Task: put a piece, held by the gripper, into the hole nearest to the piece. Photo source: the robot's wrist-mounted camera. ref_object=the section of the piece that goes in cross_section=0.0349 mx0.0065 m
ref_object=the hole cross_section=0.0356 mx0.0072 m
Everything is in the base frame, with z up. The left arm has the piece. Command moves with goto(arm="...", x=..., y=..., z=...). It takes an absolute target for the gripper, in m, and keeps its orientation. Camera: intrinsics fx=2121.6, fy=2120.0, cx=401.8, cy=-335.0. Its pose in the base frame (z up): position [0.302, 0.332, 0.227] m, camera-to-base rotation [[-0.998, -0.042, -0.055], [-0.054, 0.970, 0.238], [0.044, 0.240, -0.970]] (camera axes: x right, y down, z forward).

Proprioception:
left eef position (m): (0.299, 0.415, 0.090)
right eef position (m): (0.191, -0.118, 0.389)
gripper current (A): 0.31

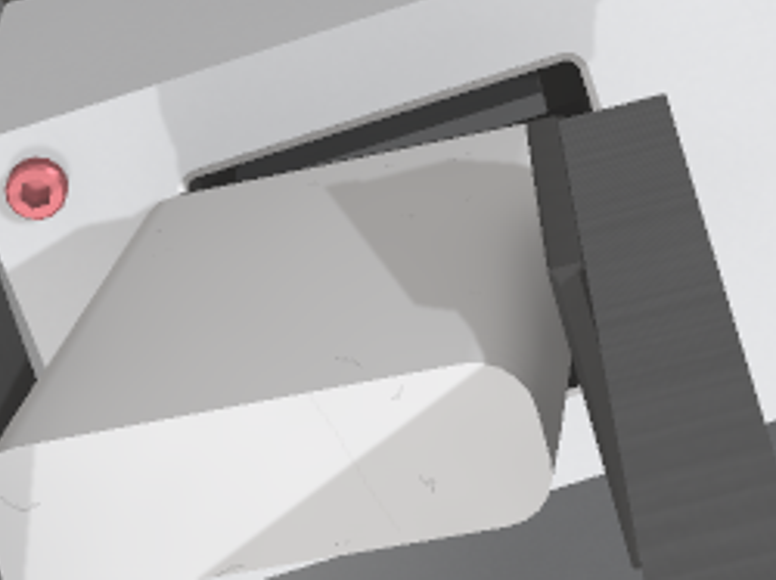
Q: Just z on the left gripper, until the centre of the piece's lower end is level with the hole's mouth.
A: goto(arm="left", x=0.299, y=0.415, z=0.085)

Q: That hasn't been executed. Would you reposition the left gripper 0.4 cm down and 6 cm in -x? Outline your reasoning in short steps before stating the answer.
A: Now at (0.299, 0.415, 0.090)
Move by (-0.060, 0.000, -0.004)
x: 0.299 - 0.060 = 0.239
y: 0.415 + 0.000 = 0.415
z: 0.090 - 0.004 = 0.086
Answer: goto(arm="left", x=0.239, y=0.415, z=0.086)

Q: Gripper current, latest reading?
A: 0.31 A
